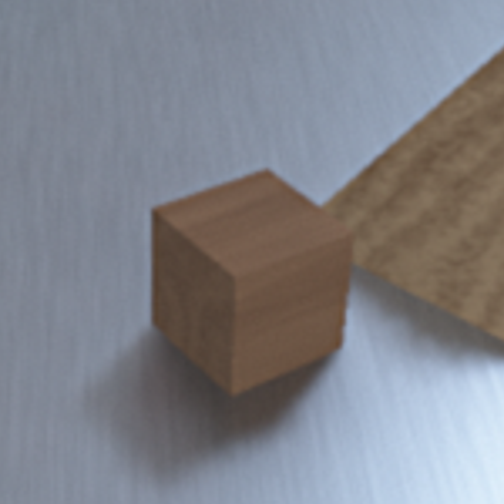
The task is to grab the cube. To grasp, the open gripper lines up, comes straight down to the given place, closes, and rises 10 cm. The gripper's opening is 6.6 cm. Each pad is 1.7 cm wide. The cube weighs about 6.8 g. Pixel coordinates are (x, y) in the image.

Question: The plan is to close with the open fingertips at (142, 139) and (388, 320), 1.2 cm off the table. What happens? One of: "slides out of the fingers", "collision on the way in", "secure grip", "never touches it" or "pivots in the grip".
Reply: secure grip
